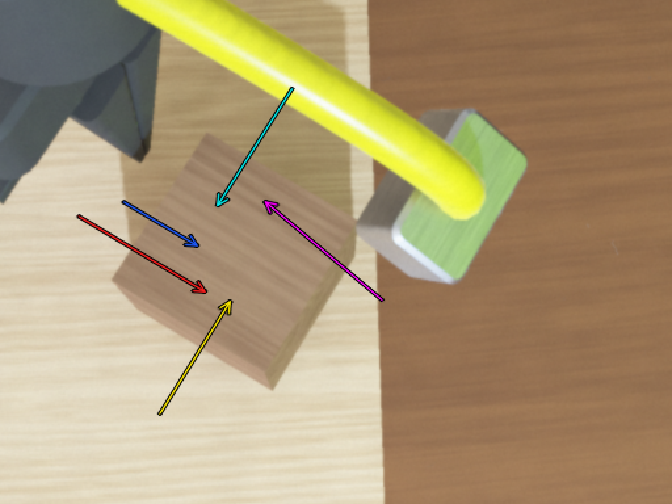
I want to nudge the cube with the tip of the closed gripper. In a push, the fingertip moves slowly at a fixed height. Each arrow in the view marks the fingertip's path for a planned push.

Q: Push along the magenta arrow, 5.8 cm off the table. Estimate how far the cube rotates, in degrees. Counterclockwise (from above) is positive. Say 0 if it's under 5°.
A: 31

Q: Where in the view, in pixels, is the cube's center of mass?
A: (241, 267)

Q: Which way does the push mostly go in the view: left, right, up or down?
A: left
